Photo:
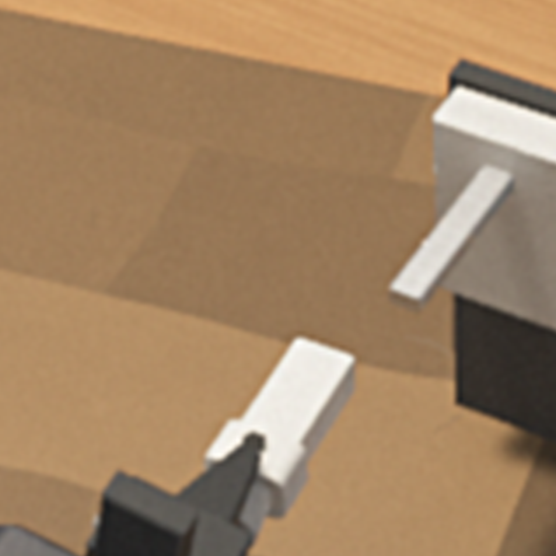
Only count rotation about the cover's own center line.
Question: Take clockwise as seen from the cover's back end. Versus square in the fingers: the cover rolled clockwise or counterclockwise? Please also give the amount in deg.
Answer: Counterclockwise, 11.6°
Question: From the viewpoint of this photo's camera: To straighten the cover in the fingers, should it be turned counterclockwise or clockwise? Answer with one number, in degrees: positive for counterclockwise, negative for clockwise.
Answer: -11.6
